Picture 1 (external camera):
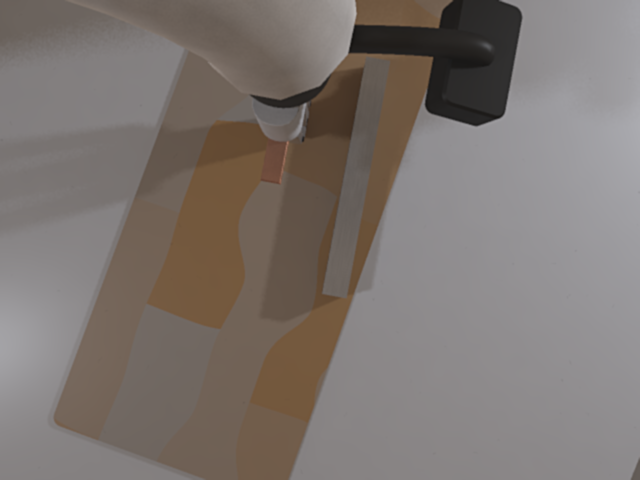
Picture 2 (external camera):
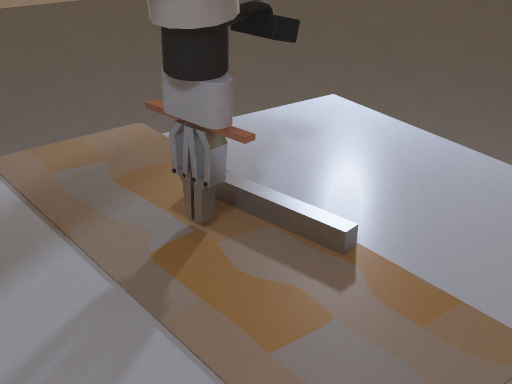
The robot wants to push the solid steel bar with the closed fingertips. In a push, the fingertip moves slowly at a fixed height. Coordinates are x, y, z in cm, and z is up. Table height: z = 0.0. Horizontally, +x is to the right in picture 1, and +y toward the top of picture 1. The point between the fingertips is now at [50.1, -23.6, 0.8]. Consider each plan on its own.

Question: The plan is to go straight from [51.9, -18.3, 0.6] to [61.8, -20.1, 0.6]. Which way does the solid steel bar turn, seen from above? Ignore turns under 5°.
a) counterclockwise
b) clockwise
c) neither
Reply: b

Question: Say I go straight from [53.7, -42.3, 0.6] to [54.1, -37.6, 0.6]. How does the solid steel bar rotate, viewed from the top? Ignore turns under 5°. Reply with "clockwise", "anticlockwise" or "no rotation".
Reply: no rotation

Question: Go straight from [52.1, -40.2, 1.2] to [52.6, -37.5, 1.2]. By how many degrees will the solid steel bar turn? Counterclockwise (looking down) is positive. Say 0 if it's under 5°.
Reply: 0

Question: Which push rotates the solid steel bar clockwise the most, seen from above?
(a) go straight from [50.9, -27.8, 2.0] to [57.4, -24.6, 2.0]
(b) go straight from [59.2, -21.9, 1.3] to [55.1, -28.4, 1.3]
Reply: (a)
